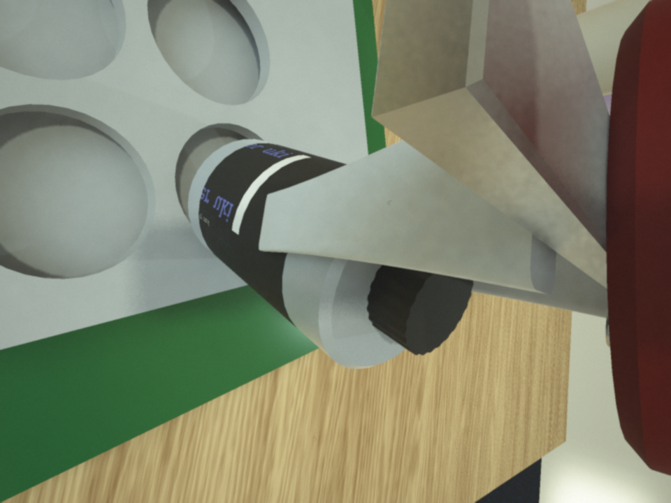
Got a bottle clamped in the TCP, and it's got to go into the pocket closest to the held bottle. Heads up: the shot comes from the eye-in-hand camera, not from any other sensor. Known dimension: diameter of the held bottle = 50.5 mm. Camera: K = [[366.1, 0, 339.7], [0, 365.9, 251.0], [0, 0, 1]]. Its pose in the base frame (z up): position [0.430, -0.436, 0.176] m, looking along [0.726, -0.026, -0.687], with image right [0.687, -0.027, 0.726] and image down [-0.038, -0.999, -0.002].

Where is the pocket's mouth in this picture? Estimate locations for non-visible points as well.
(237, 186)
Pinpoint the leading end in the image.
(248, 201)
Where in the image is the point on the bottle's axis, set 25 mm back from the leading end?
(280, 218)
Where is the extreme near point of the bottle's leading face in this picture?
(192, 210)
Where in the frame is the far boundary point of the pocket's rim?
(285, 178)
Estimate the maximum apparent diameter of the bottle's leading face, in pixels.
112
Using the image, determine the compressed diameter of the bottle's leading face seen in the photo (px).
101
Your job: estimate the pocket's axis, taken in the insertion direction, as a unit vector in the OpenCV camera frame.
[-0.73, 0.00, 0.69]
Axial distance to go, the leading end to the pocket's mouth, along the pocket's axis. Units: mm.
9.5 mm
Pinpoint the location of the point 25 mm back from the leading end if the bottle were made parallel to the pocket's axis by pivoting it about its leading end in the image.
(286, 195)
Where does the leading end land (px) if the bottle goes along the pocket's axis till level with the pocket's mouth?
(236, 203)
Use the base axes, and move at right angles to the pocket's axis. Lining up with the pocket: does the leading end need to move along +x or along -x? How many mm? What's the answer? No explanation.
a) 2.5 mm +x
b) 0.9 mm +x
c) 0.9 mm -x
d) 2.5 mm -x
b
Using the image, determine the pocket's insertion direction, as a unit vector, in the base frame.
[0.00, 0.00, -1.00]
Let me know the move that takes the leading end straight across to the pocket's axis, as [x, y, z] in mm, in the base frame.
[0.9, 7.3, 0.0]
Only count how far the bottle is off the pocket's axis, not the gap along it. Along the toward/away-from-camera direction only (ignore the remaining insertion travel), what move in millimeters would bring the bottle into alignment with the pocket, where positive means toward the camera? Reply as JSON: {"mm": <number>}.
{"mm": -2.7}
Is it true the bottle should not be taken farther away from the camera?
No
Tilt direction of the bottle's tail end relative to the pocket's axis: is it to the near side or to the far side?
Near side
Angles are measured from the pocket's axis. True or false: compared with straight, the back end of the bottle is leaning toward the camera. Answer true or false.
true
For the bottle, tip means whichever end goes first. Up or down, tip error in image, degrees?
Up 19°
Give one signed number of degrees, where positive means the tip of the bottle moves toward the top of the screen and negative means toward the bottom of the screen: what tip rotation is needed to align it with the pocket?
-19
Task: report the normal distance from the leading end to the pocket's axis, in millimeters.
7.4
